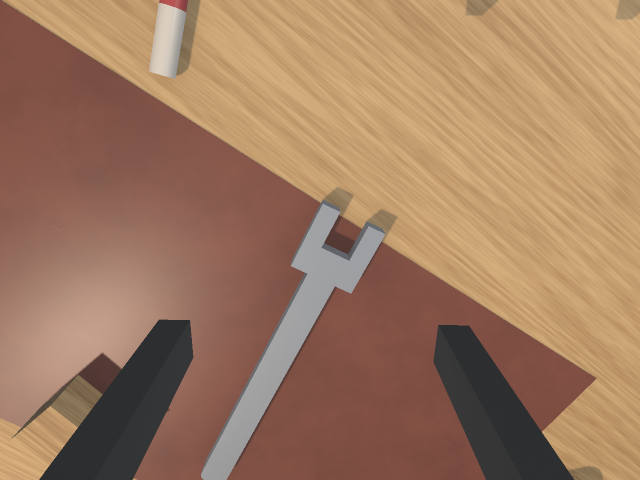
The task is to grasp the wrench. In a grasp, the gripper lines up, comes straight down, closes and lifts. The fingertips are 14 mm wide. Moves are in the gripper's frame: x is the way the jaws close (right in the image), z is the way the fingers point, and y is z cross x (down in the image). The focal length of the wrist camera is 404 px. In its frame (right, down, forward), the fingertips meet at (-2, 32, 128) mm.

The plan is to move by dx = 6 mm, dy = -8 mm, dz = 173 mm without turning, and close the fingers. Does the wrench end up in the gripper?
No.

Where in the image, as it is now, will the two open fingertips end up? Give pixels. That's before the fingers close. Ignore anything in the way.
(272, 196) and (379, 198)

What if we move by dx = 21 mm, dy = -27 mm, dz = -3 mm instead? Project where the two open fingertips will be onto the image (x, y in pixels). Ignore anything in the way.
(255, 264) and (520, 269)

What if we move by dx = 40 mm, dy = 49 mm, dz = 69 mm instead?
(317, 350) and (465, 352)
